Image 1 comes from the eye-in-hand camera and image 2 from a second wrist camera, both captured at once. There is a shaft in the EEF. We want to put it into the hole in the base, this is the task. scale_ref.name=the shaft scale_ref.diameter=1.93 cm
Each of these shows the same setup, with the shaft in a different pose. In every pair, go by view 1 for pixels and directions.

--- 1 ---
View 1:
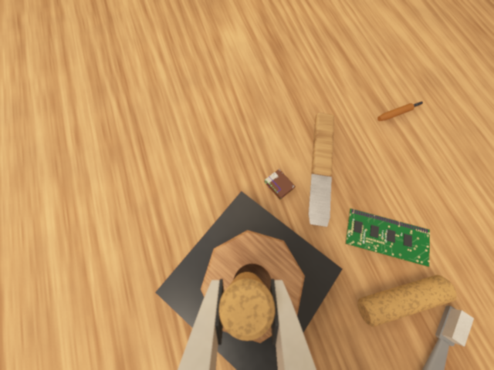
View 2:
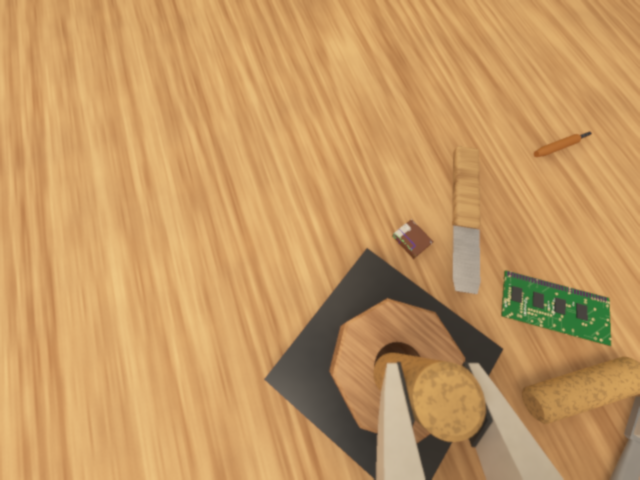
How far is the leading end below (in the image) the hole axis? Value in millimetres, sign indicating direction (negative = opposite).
3
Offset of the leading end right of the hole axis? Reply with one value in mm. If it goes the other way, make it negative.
-3
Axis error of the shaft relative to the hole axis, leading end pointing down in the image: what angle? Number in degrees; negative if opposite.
-1
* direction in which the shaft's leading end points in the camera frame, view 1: [0.00, 0.31, 0.95]
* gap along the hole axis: 0 mm

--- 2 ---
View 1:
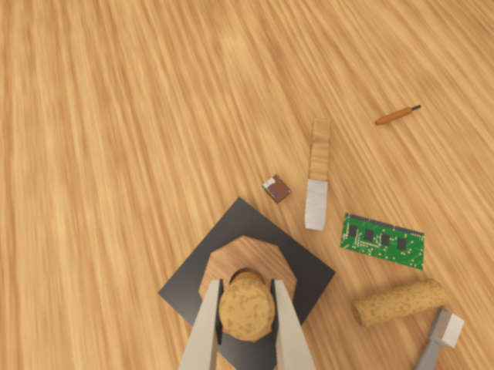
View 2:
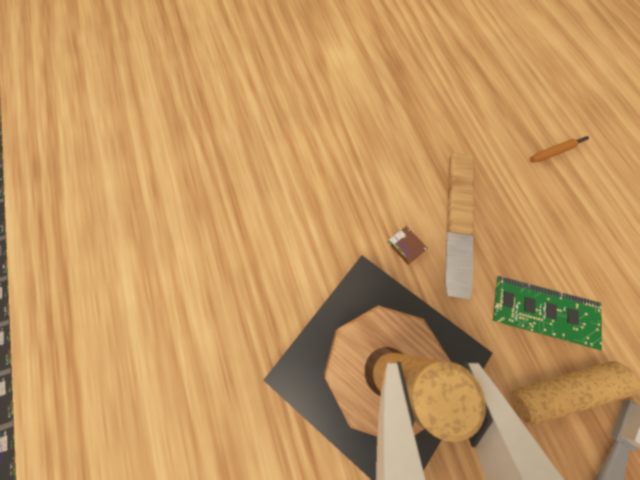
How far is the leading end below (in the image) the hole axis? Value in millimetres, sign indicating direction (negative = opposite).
0
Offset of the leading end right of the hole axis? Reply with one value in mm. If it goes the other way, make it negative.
0
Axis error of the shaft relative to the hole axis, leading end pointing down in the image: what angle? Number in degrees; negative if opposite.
0
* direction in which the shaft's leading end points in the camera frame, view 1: [0.00, 0.31, 0.95]
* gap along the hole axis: 11 mm

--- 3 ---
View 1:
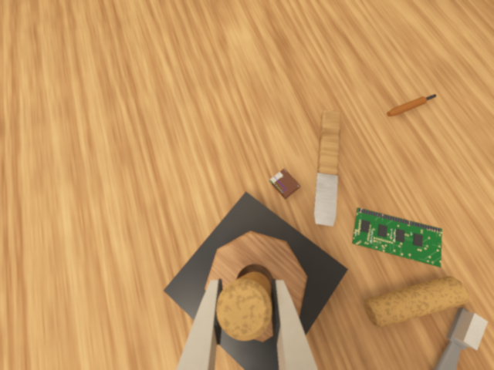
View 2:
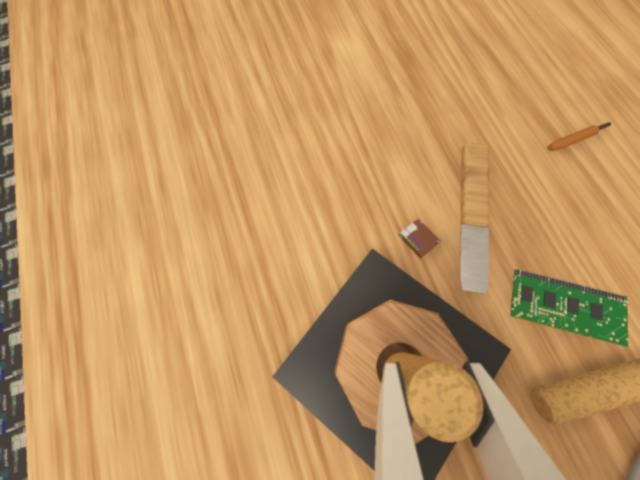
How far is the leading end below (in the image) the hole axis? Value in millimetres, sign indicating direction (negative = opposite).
2
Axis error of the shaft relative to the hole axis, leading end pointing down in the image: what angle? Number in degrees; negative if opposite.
0
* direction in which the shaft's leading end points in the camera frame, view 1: [0.09, 0.31, 0.95]
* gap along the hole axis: 4 mm

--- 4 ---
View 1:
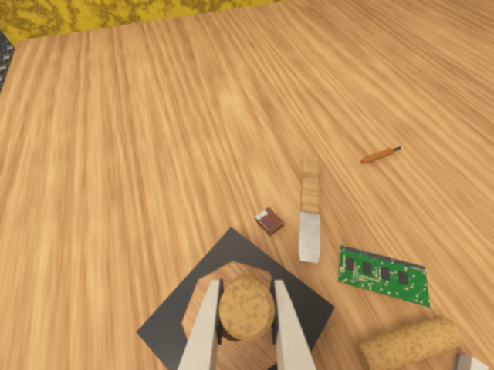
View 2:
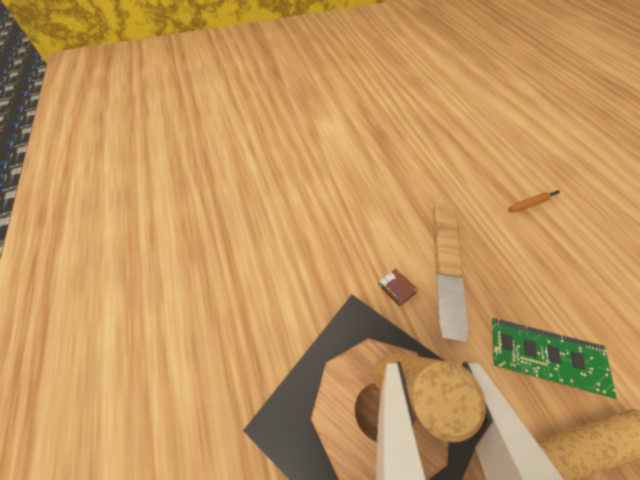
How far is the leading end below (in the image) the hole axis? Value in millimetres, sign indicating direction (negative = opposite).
-15
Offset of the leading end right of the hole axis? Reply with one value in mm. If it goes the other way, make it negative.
7
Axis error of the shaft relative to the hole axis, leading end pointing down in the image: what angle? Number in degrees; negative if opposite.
-15
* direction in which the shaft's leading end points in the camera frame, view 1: [0.00, 0.31, 0.95]
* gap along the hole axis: 4 mm

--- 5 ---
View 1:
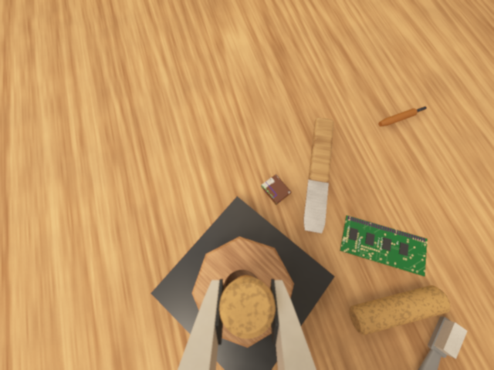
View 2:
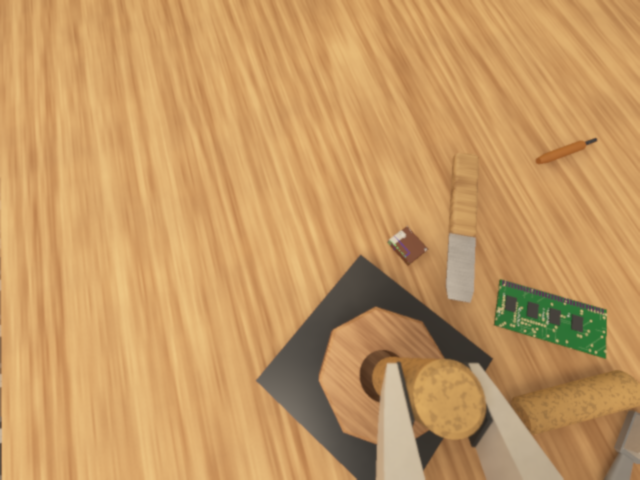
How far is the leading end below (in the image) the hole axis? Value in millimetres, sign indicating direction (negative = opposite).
1
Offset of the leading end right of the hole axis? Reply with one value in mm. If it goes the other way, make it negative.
3
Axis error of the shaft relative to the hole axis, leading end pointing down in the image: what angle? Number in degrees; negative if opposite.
2
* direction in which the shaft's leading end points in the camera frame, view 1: [-0.01, 0.35, 0.94]
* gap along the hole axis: 6 mm

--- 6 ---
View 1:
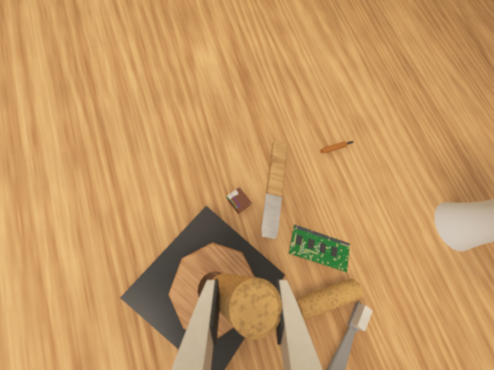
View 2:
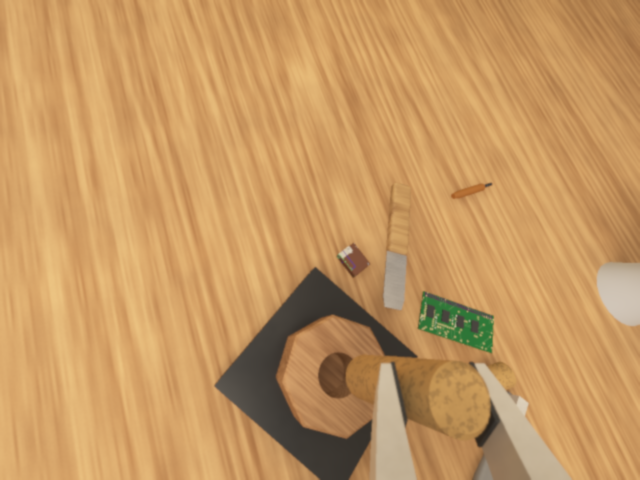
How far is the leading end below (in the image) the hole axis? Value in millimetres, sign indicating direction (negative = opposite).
-2
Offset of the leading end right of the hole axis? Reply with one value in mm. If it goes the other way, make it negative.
1
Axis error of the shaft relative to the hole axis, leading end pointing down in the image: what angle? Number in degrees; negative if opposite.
0
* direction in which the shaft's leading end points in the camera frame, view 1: [-0.26, 0.31, 0.91]
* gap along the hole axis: 35 mm
